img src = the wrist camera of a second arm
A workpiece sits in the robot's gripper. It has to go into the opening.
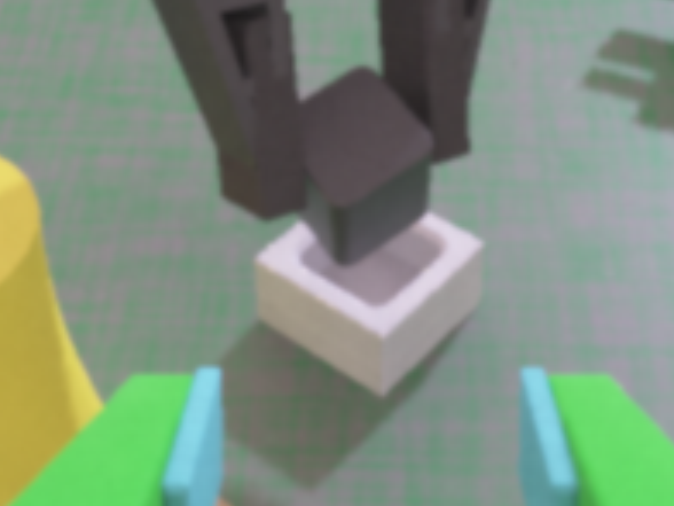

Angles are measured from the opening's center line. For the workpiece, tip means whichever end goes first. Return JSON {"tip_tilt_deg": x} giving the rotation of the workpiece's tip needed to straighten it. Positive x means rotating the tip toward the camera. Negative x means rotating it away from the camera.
{"tip_tilt_deg": 22}
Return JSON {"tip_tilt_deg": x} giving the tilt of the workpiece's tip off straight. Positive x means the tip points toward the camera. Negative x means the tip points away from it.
{"tip_tilt_deg": -22}
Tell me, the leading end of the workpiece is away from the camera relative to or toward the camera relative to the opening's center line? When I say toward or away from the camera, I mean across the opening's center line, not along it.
toward
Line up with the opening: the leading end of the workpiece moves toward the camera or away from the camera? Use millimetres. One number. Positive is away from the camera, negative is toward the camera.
3
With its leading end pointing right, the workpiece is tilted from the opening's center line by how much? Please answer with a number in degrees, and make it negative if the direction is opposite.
1
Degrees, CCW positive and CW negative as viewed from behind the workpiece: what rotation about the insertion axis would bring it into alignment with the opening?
15°
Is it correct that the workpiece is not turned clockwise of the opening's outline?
No
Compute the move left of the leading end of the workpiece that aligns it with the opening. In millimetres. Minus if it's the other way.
-3
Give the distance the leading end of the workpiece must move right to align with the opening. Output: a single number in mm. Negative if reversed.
3
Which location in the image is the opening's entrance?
(370,250)
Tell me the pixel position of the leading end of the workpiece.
(355,200)
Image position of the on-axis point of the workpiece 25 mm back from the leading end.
(352,140)
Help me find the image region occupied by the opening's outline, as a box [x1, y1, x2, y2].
[290, 196, 449, 308]
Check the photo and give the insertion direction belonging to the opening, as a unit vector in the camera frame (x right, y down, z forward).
[0.00, 0.76, 0.64]
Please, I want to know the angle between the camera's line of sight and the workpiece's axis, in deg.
26 degrees
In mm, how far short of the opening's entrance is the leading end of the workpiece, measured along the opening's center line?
17 mm
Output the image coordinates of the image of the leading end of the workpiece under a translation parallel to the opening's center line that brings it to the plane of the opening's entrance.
(356,260)
